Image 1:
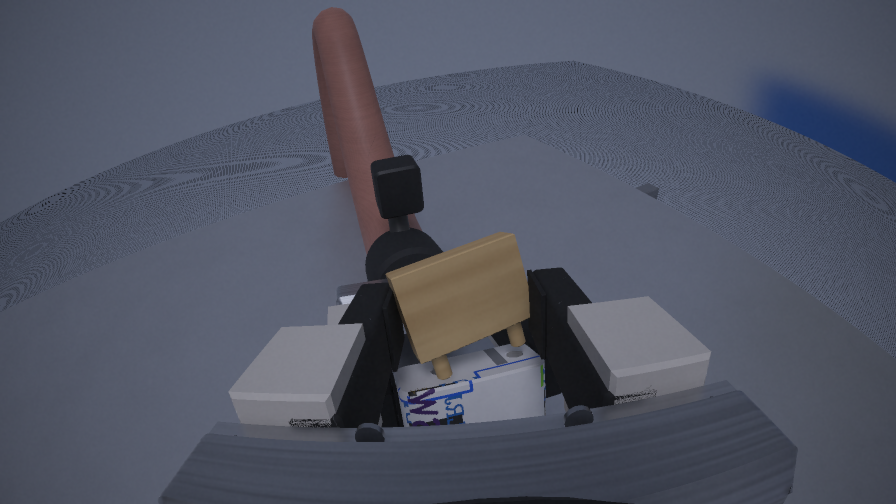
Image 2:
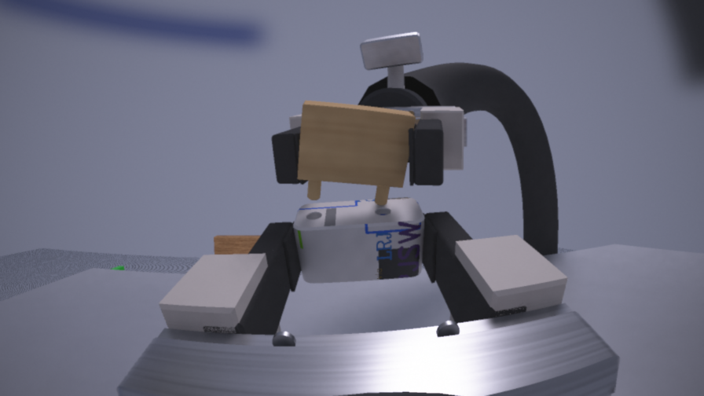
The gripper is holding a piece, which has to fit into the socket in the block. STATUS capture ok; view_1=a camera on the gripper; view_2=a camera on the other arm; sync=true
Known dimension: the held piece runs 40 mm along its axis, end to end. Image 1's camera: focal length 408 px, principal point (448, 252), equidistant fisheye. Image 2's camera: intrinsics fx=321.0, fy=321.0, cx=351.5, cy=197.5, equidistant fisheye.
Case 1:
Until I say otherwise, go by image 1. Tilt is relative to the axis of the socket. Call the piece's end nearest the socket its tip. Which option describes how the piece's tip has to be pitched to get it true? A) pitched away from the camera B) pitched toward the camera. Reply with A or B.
B

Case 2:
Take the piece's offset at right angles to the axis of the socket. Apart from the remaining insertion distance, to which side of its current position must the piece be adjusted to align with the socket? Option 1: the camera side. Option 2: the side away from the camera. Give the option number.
2

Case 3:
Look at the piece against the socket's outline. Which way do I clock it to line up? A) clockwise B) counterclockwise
A

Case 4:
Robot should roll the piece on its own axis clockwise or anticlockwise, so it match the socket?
clockwise

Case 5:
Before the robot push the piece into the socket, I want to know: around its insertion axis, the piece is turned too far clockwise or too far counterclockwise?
Too far counterclockwise

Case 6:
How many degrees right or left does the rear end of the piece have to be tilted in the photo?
10° right.

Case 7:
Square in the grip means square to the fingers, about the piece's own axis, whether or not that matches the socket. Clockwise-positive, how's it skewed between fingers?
-18°

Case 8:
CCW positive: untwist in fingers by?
-18°

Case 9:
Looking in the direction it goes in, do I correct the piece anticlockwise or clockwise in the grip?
clockwise

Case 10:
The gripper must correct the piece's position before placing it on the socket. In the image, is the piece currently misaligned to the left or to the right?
To the right

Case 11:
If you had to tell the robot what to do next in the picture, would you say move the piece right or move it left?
I'd say move it left.

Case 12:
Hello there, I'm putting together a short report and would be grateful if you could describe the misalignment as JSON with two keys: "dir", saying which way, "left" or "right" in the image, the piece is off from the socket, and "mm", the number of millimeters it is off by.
{"dir": "right", "mm": 1.7}
